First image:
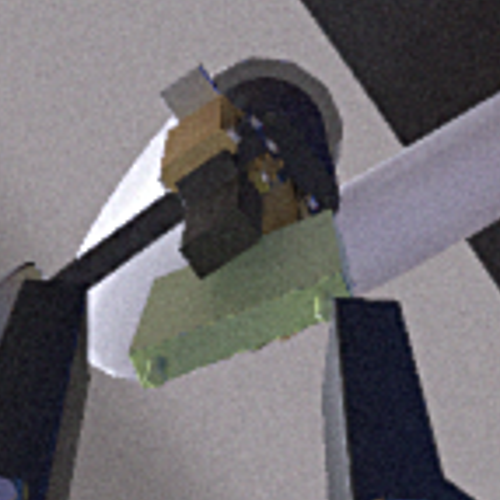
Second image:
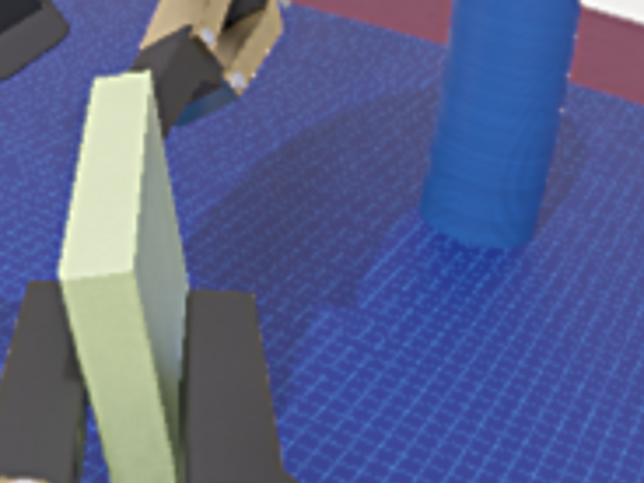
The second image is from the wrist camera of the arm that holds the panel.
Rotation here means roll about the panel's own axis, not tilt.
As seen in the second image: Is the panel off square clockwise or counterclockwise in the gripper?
counterclockwise
